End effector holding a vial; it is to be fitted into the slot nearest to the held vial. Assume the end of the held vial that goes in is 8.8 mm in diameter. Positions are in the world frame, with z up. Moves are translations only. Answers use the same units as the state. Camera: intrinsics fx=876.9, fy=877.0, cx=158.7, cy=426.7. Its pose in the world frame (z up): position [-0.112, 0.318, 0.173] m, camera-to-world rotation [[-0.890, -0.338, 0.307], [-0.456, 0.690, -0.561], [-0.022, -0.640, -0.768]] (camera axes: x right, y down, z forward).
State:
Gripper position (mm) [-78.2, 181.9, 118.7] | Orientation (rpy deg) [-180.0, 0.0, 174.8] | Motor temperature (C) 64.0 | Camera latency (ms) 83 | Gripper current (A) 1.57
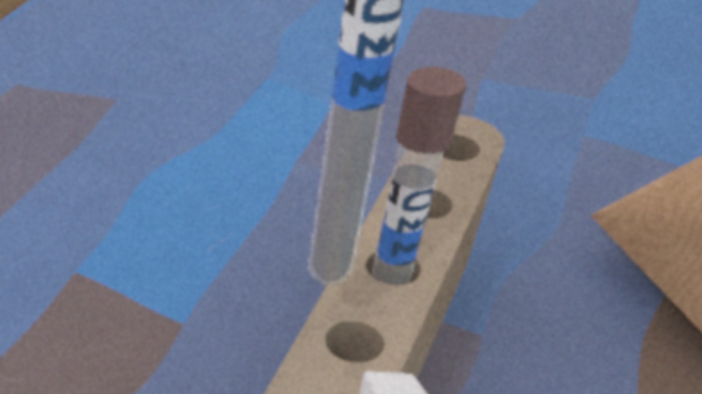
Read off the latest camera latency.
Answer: 83 ms
